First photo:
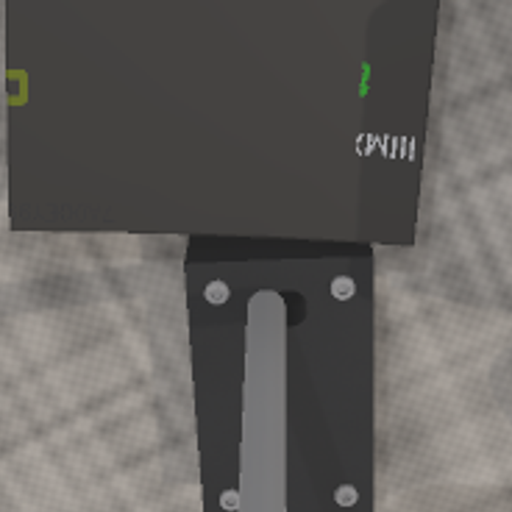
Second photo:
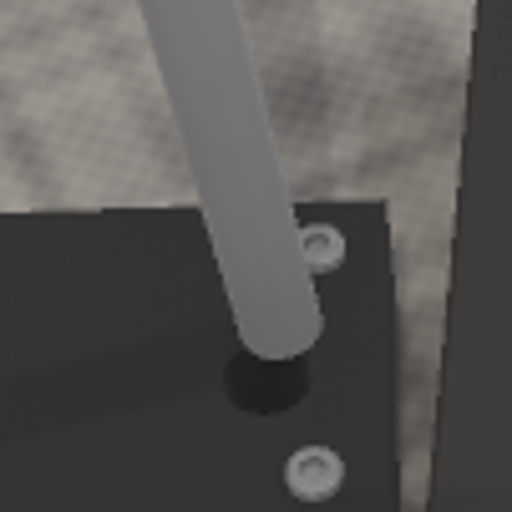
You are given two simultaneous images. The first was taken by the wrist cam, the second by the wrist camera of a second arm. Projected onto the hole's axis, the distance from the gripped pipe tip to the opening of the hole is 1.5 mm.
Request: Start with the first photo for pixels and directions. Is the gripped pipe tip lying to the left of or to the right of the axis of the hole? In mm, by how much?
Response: 4 mm left
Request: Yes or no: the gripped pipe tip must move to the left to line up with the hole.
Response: no
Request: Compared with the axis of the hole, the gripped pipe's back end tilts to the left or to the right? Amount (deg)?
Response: 0.3° left
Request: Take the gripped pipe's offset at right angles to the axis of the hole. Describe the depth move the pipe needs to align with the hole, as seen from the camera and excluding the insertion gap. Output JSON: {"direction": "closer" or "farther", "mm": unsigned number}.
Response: {"direction": "farther", "mm": 1}
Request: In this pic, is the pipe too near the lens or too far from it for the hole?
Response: Too near
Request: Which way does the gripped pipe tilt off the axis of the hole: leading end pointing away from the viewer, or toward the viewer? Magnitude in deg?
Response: 4.5° toward
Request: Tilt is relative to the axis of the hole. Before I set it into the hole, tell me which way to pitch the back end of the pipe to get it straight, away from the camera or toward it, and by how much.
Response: Toward the camera by 4.5°
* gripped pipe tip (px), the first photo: (266, 306)
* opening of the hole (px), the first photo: (288, 308)
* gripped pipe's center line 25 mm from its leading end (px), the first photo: (264, 376)
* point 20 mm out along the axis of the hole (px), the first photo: (289, 354)
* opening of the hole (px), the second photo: (267, 377)
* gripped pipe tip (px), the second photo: (281, 326)
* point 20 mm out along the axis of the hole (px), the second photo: (239, 214)
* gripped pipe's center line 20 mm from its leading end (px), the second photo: (233, 159)
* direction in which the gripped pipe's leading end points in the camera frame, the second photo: [0.04, 0.60, 0.80]
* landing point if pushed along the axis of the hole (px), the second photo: (283, 338)
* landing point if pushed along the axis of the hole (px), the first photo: (266, 303)
